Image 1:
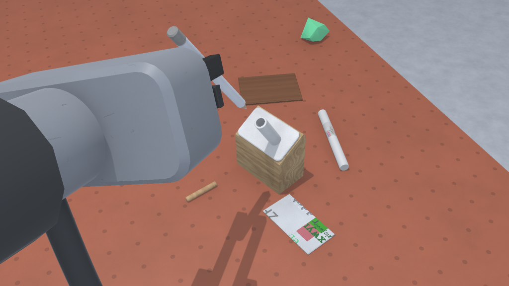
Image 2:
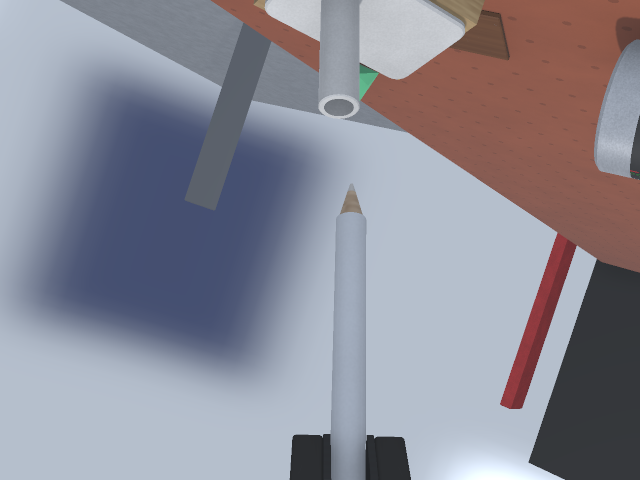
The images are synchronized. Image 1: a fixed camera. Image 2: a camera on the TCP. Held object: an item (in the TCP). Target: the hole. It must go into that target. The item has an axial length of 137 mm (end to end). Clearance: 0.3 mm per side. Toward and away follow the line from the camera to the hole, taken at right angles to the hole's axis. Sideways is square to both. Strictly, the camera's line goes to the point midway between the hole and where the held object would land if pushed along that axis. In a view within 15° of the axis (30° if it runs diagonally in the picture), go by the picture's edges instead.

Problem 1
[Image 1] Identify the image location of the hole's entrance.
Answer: (260, 122)
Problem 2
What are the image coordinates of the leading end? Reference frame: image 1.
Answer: (246, 108)
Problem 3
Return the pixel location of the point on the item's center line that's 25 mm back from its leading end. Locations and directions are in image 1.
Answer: (235, 97)
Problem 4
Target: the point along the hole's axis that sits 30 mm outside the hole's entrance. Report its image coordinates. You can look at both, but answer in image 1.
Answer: (248, 108)
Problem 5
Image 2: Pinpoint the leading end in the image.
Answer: (351, 184)
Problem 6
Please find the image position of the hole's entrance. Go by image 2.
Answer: (338, 107)
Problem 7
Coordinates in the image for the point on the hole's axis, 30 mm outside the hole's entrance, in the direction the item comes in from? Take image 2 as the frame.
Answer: (337, 189)
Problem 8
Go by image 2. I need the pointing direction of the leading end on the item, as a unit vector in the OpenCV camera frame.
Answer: [0.03, -0.88, 0.47]
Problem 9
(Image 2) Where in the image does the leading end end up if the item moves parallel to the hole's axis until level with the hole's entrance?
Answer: (351, 111)
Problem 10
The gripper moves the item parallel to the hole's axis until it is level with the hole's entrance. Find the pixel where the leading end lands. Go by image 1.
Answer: (256, 120)
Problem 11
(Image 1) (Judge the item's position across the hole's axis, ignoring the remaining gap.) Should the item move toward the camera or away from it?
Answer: toward
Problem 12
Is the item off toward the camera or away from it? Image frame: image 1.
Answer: away
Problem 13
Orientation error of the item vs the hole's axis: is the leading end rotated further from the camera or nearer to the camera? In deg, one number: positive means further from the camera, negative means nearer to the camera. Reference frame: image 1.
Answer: 3
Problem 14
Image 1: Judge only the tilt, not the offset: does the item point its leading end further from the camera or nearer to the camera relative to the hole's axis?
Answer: Further
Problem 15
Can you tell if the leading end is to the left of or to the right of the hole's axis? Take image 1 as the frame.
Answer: Left
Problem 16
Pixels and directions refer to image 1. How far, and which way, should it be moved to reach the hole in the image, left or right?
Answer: 1.9 mm right
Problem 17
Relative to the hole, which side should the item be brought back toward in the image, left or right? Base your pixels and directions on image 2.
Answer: Left
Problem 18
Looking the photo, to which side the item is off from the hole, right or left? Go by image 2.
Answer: Right
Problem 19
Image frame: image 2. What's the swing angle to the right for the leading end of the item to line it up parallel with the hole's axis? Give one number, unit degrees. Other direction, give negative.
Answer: -1
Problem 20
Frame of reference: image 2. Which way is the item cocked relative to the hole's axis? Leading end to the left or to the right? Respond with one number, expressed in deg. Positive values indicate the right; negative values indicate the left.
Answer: 1
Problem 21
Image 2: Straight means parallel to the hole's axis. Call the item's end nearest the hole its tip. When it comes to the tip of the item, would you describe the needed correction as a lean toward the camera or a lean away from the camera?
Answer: Toward
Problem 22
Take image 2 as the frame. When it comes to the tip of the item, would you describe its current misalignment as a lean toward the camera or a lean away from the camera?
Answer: Away
